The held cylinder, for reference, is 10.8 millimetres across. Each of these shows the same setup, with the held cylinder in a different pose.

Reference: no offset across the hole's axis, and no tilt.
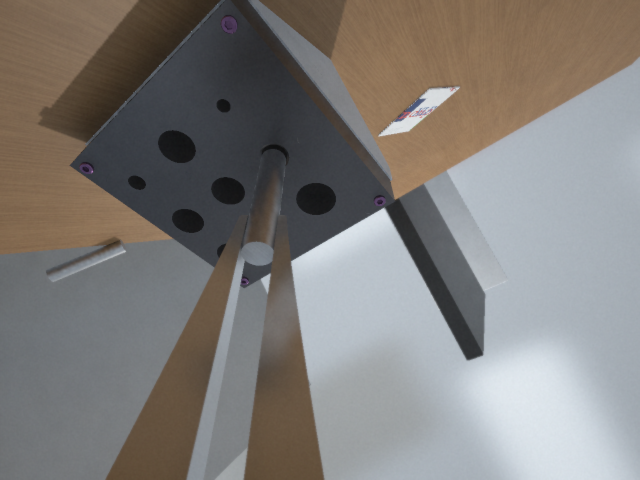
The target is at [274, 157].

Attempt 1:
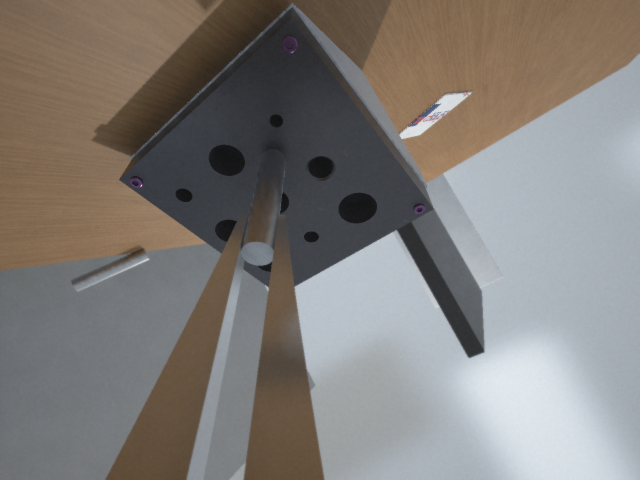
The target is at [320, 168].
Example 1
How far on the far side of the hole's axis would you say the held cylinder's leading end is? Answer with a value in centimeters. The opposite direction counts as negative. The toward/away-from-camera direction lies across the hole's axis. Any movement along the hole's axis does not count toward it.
-0.5
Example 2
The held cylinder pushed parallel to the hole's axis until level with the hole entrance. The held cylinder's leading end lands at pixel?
[273, 156]

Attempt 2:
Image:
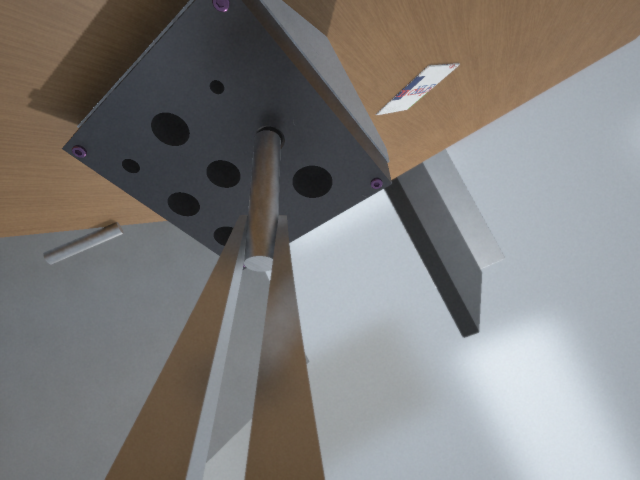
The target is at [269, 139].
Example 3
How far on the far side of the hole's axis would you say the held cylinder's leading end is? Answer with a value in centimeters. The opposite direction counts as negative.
-0.4
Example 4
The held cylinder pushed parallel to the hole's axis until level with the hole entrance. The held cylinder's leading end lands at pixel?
[269, 131]

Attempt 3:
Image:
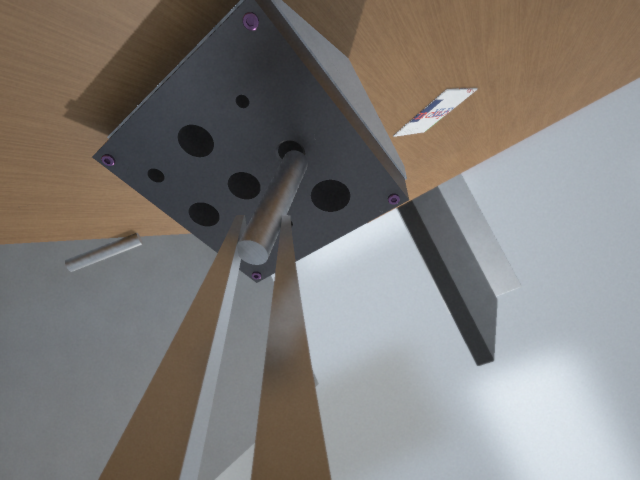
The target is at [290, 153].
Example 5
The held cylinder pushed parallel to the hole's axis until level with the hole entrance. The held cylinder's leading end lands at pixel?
[297, 154]

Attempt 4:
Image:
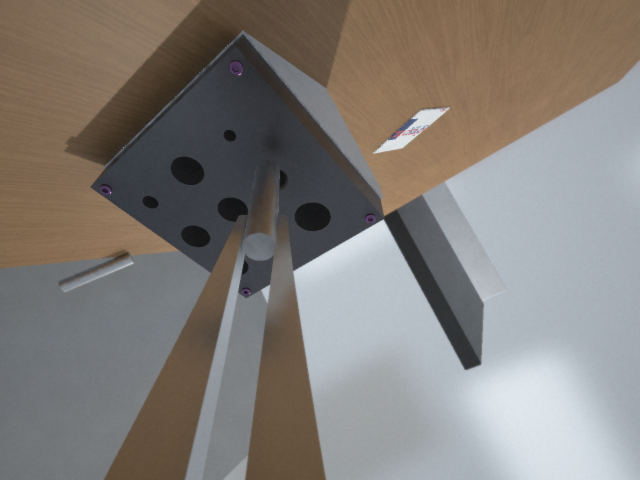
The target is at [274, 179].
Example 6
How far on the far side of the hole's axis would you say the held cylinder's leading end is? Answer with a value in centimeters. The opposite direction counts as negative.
-1.2
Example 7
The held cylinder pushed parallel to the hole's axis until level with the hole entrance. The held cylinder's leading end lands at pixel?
[270, 157]

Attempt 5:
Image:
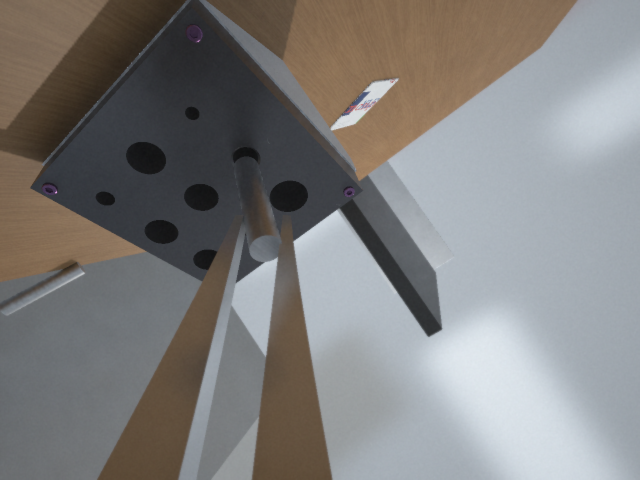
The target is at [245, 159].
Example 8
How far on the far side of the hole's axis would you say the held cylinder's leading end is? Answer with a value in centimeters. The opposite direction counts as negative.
0.0
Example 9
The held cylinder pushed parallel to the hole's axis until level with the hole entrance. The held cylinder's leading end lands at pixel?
[245, 159]

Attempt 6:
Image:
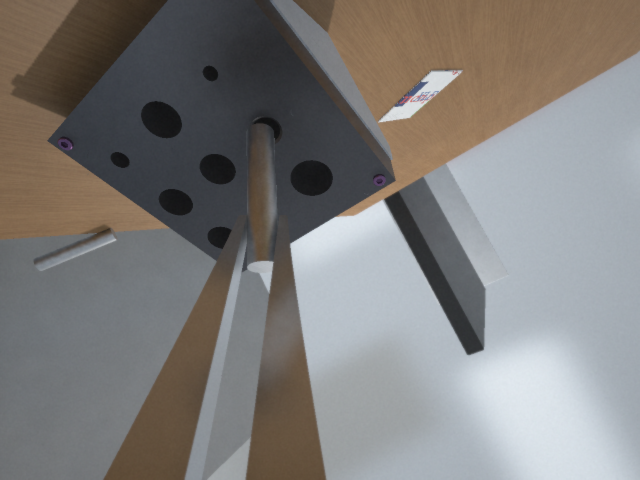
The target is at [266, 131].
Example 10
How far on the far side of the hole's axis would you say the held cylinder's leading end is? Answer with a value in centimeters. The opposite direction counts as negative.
0.0
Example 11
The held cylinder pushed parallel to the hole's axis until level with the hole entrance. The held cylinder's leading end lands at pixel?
[261, 129]

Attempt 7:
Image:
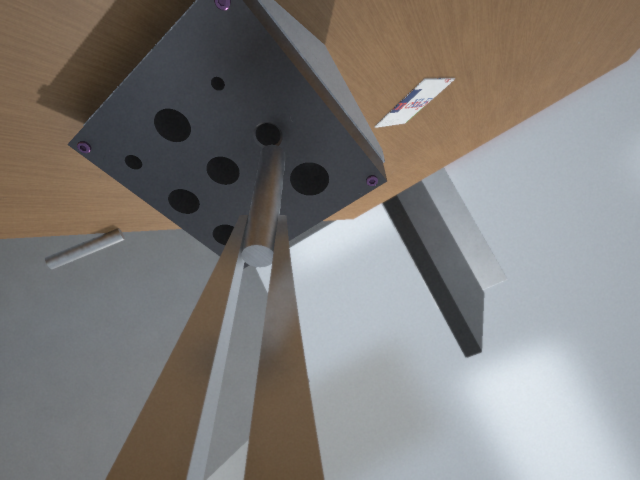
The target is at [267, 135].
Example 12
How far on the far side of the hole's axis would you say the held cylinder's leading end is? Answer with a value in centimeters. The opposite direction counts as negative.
0.2
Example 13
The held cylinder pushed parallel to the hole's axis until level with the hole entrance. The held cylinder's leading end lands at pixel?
[275, 141]
